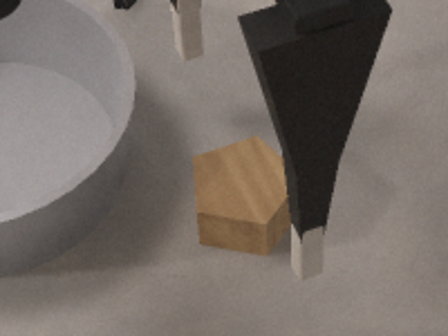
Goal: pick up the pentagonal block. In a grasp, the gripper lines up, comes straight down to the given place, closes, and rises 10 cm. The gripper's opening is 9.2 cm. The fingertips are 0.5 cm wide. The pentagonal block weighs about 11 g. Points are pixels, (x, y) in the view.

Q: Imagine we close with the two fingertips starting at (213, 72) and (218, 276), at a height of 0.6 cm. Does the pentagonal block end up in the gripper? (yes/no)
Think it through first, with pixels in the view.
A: Way in: clear.
The fingers overlap it by 1.2 cm from their tips.
Width at the pads: 2.7 cm
Once gripped, the pads press on it about 20° from head-on.
Weight: about 11 g
Center of mass: (244, 197), 1.0 cm horizontally from the middle of where it's gripped
The pads can hold that.
Answer: yes
